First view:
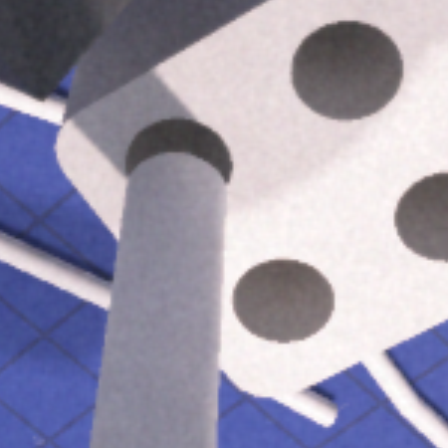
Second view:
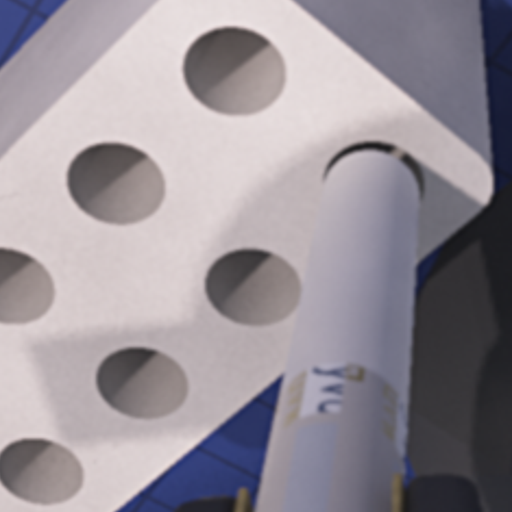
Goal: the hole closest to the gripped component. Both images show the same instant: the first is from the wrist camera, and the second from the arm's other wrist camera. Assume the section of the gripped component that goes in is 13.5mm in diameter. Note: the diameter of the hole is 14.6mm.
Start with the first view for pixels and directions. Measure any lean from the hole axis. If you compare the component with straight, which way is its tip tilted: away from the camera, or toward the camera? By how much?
Toward the camera, 9 degrees
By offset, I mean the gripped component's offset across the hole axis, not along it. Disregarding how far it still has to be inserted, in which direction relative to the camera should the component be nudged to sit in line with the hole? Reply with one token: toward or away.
toward
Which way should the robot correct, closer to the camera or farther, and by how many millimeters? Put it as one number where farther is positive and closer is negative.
-1.3 mm
